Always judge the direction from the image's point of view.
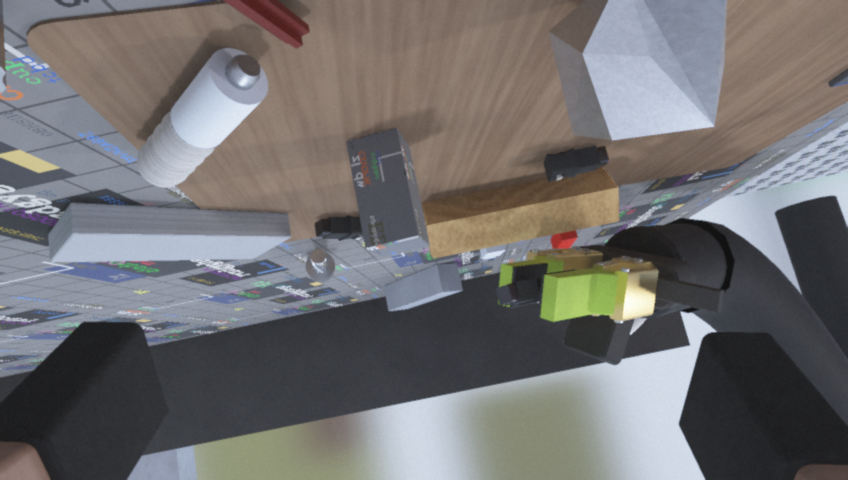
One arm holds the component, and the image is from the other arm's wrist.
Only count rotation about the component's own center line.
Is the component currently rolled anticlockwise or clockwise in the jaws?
anticlockwise
